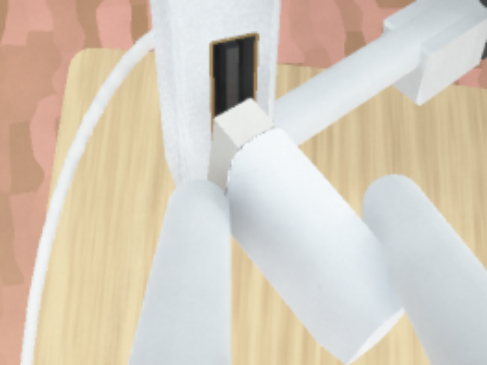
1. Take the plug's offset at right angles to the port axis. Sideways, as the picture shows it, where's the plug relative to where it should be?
Too far left

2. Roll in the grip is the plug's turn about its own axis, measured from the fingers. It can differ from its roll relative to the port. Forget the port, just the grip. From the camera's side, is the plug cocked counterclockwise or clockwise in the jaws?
clockwise

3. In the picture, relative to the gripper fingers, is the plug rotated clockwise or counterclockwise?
It's rotated clockwise.

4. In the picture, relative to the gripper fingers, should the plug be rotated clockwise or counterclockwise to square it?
It should be rotated counterclockwise.

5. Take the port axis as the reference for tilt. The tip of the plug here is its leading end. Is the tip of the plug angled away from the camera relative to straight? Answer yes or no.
no

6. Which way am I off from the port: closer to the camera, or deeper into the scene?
Closer to the camera.

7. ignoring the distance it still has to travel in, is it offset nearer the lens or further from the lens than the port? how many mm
nearer the lens, 2 mm

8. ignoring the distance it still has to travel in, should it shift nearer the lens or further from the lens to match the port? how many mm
further from the lens, 2 mm

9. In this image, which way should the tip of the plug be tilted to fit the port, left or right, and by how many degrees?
Right, 15 degrees
